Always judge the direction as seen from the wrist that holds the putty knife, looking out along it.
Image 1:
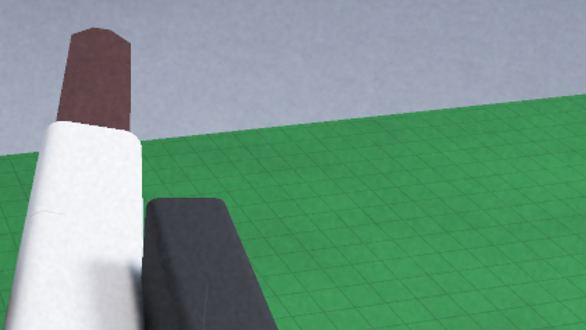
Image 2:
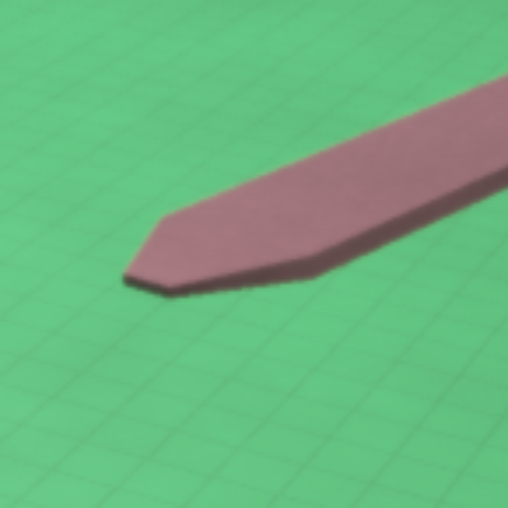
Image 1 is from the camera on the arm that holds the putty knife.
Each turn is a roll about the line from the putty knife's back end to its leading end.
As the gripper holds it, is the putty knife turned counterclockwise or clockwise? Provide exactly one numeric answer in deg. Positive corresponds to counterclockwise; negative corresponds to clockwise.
-7.0
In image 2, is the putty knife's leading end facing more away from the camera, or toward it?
Toward
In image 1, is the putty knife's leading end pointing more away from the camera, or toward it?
Away
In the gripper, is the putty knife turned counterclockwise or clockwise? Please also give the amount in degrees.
Clockwise, 7.0 deg
